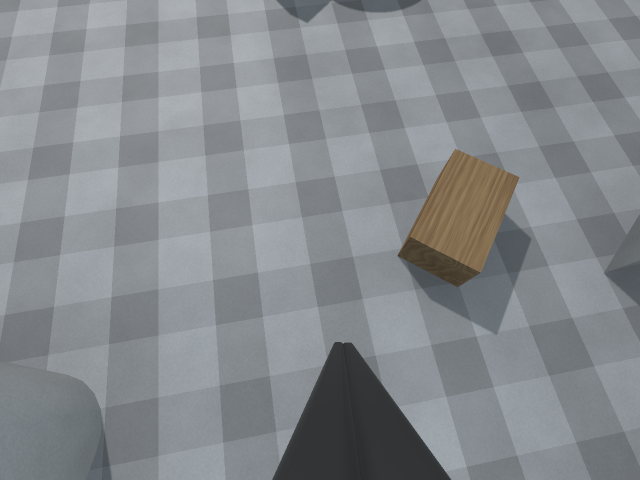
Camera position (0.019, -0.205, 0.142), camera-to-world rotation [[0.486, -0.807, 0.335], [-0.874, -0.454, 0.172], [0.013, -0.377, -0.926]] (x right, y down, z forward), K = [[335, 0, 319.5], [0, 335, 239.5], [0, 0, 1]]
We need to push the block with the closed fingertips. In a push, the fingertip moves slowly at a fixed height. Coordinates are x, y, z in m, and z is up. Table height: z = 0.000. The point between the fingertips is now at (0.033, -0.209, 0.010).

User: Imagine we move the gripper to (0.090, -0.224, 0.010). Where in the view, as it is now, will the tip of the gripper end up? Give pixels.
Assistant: (435, 241)

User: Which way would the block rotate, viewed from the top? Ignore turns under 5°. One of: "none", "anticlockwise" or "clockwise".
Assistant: none
